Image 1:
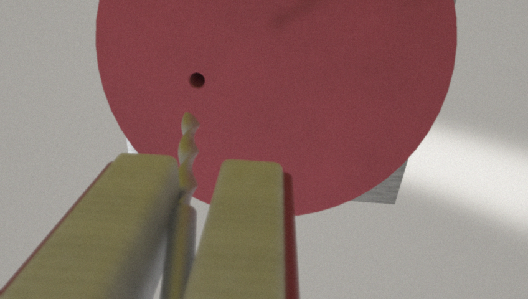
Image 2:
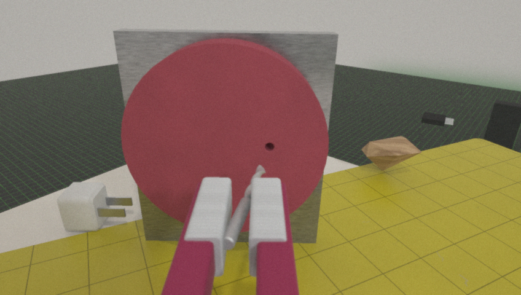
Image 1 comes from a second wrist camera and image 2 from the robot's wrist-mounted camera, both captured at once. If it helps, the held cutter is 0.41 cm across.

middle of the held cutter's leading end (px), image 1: (191, 118)
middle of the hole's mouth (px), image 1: (197, 80)
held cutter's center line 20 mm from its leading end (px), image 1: (187, 172)
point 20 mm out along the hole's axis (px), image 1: (179, 105)
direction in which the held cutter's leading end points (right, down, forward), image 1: [-0.13, -0.57, 0.81]
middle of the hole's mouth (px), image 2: (269, 147)
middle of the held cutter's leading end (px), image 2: (261, 168)
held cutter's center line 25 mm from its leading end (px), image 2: (249, 195)
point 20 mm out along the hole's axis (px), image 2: (270, 166)
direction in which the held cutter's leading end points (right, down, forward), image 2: [0.18, -0.32, 0.93]
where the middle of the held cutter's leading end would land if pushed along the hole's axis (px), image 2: (261, 145)
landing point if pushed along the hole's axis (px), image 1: (210, 85)
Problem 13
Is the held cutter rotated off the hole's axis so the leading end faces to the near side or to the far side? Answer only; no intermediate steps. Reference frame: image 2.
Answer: far side
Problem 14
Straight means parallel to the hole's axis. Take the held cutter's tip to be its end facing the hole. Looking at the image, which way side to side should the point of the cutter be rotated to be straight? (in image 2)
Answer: Left
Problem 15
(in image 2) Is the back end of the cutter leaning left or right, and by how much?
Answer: Left, 9.8°
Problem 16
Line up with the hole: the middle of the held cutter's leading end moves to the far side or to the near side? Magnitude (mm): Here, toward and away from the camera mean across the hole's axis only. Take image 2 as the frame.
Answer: 1.4 mm to the far side
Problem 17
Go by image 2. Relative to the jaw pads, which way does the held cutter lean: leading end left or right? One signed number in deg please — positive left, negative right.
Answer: -10.0
